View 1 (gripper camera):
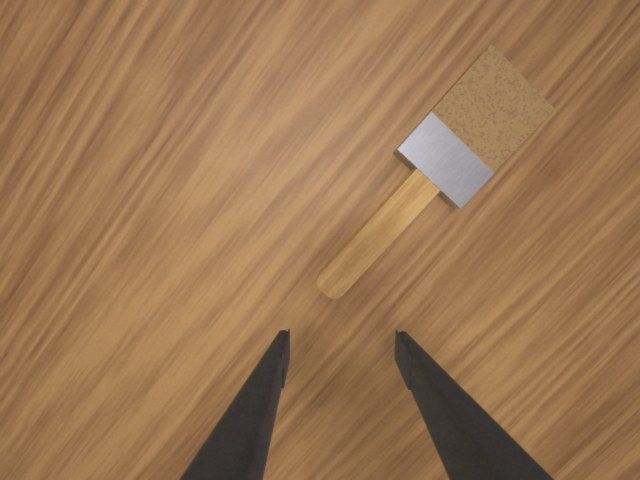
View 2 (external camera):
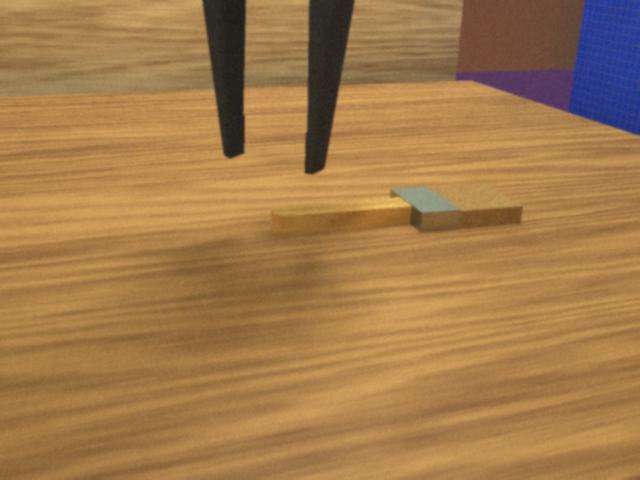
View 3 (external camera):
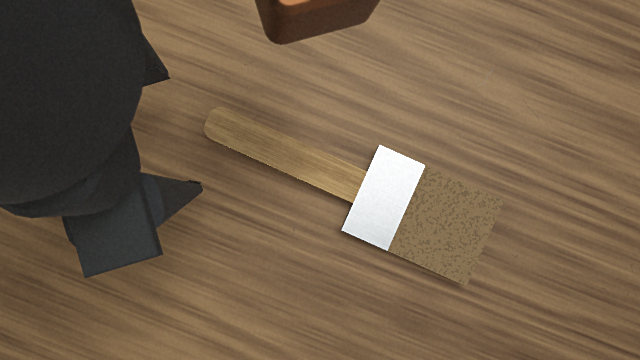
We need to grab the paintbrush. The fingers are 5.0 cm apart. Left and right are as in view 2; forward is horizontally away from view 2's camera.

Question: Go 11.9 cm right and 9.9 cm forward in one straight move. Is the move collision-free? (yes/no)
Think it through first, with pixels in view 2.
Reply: Path of the gripper's tip: (273, 163) to (454, 130)
Height above the table: 4.6 cm to 4.6 cm
Nothing is in the way.
Answer: yes
